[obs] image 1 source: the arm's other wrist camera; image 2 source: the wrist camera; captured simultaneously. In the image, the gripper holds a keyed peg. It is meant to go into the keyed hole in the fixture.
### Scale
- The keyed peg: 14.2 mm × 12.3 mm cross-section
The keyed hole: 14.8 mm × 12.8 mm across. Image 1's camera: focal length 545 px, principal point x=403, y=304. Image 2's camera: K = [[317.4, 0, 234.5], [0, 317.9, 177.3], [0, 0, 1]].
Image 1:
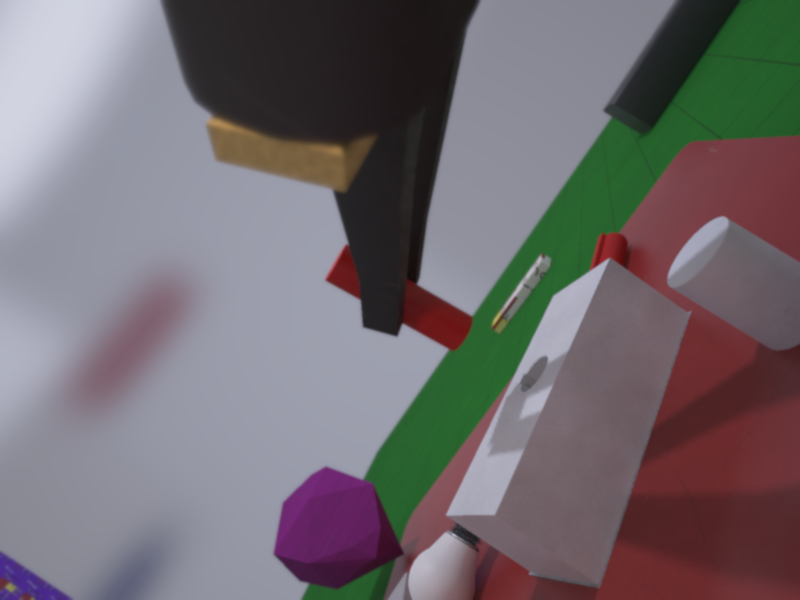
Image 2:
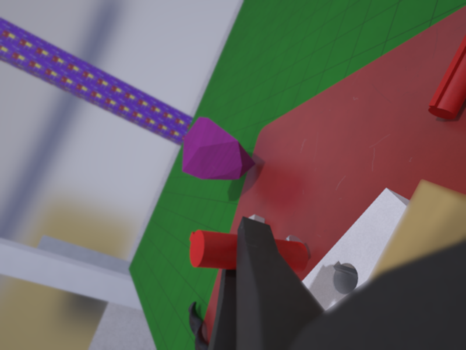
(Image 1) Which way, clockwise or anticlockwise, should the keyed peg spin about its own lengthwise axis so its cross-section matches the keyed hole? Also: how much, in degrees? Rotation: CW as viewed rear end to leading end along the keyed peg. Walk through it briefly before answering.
Across its leading end, its midline runs from x=456, y=349 to x=465, y=317
Matched to the keyed hole, that would run from x=454, y=350 to x=467, y=316
So it's rolled about 11° anticlockwise
Final answer: Clockwise, 11 degrees

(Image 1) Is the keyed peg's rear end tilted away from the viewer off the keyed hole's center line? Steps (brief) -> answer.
If it were straight, the keyed peg would be seen about 81° from end-on
It's seen about 72° from end-on
Its rear end leans 81 - 72 = 9° toward the viewer, so its leading end points away from the viewer
Final answer: No

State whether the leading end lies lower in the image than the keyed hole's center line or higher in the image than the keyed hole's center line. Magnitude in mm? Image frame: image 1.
Lower, 2.3 mm

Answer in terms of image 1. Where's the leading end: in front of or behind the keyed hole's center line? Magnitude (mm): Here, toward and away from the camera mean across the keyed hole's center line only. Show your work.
Image 1: leading end at x=461, y=333, keyed hole at x=533, y=373
Image 2: leading end at x=297, y=257, keyed hole at x=344, y=278
Let g be the gap along the axis, d the offset away from image 1's camera, and s the offset downward in image 1
s ≈ 2.3 mm
In image 1 it looks 24.1 mm out along the axis: 0.95 g + 0.3 d = 24.1
In image 2 it looks -2.3 mm across the axis (down is positive): -0.9 d + 0.44 s = -2.3
Solving: g = 24.2 mm, d = 3.7 mm
Final answer: Behind, 3.7 mm

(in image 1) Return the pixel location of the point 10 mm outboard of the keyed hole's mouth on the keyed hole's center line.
x=506, y=354

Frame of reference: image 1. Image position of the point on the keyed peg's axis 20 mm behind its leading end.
x=405, y=301

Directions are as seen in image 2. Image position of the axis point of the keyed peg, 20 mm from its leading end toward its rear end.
x=255, y=253

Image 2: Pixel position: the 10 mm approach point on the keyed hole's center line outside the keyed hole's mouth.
x=328, y=273

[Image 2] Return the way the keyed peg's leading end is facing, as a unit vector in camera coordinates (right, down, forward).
[0.87, 0.18, 0.45]

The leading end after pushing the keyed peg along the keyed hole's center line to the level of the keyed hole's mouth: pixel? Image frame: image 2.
x=339, y=270

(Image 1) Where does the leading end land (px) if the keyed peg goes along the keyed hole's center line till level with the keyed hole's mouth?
x=526, y=377
